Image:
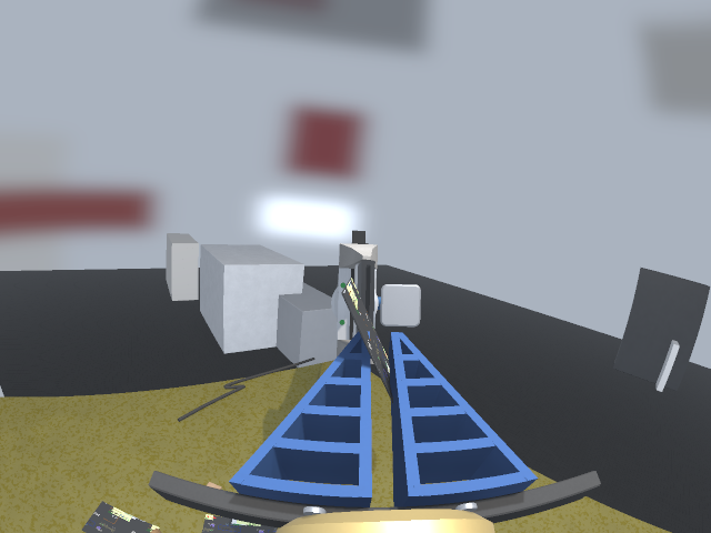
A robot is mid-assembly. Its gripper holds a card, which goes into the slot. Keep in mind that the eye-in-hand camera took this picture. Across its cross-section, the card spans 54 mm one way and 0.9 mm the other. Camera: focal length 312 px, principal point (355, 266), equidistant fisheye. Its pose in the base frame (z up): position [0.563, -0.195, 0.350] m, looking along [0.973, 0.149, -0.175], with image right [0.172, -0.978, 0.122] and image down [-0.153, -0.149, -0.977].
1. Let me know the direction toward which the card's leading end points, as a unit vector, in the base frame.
[0.98, 0.13, -0.15]
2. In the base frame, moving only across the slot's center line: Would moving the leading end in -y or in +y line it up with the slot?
+y
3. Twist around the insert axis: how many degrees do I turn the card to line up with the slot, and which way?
26°, clockwise
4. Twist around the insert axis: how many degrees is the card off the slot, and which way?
26°, counterclockwise
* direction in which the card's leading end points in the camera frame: [0.02, -0.02, 1.00]
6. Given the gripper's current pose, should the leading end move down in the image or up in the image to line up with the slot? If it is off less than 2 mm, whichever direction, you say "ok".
up
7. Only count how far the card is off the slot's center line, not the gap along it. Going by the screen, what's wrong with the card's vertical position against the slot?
It's low
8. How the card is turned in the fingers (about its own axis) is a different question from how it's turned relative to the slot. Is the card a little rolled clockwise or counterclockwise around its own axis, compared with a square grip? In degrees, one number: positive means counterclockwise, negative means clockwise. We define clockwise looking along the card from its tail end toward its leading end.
26
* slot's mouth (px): (367, 309)
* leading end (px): (369, 318)
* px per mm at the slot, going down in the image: 1.6
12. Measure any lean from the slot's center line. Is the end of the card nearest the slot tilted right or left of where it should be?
right
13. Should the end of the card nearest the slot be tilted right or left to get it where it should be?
left
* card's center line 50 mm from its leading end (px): (371, 338)
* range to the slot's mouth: 19.4 cm
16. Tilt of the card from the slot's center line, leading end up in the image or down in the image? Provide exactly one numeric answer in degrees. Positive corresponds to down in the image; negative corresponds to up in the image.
-6
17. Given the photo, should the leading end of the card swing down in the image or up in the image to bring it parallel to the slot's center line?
down
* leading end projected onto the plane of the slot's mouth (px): (368, 317)
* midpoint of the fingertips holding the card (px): (379, 341)
